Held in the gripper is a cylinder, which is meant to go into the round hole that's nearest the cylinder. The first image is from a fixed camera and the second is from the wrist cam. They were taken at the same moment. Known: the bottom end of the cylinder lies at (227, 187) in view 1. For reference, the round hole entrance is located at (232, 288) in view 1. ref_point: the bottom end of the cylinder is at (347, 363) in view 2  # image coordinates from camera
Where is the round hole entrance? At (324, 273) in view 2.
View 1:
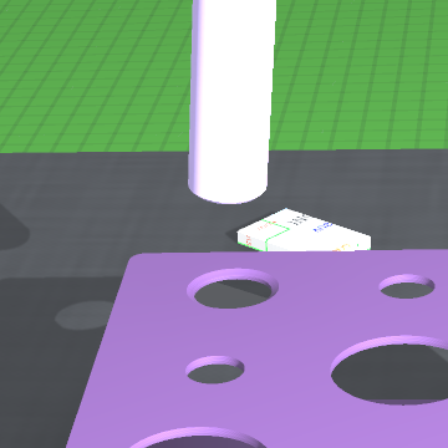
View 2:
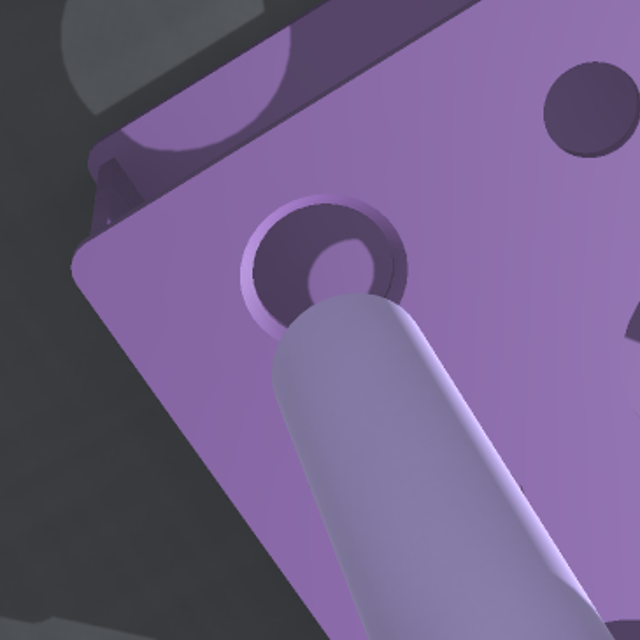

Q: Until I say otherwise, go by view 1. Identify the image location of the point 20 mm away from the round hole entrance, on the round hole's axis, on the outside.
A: (228, 215)

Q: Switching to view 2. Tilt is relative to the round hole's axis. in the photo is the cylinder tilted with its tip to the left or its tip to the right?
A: left

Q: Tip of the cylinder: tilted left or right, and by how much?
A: Left by 6.2°

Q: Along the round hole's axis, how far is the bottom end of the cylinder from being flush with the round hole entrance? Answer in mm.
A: 27.6 mm

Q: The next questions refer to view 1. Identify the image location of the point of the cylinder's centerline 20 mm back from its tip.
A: (230, 112)

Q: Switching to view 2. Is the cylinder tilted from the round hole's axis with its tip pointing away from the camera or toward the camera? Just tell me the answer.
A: Toward

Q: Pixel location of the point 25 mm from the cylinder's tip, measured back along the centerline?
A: (399, 467)

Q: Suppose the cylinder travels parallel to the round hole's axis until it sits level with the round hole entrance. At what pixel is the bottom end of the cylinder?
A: (325, 275)

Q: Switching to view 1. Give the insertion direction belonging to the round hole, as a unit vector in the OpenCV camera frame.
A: [0.08, 0.85, 0.52]

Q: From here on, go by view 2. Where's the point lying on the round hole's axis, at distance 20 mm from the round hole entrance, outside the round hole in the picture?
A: (339, 335)

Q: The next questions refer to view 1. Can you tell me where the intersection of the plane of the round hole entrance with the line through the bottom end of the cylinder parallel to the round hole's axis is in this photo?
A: (232, 288)

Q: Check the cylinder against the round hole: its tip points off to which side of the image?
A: Left

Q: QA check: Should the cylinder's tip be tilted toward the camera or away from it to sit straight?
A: The tip should be tilted 4.4° toward the camera.
